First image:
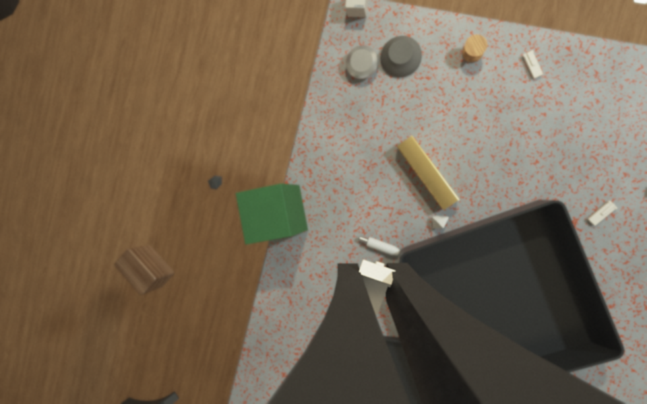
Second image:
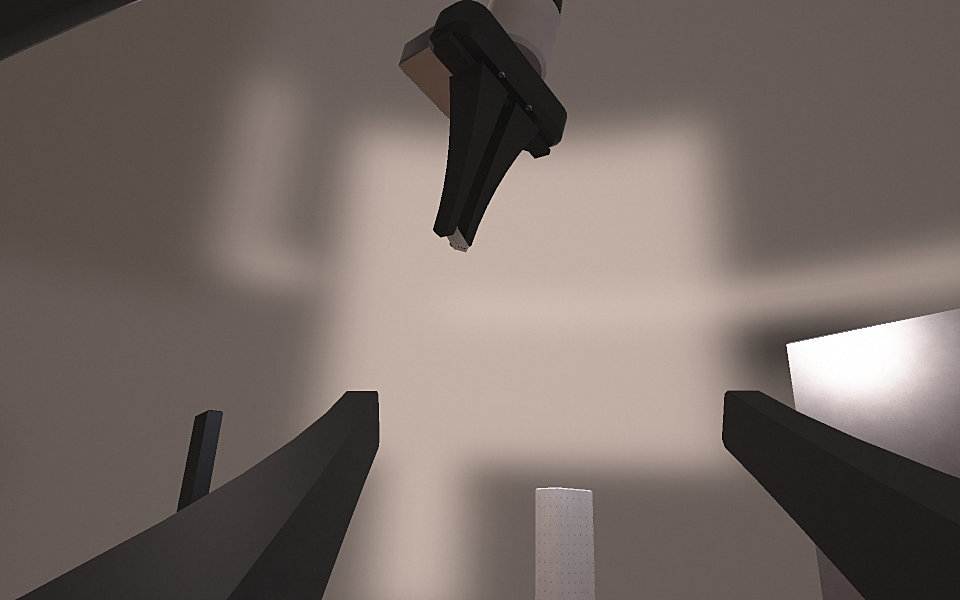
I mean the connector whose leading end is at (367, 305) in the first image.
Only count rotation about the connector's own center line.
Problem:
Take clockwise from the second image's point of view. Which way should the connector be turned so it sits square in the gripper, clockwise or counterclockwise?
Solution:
Clockwise
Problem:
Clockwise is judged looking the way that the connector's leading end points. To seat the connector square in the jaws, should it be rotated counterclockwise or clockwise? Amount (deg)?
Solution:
21° counterclockwise
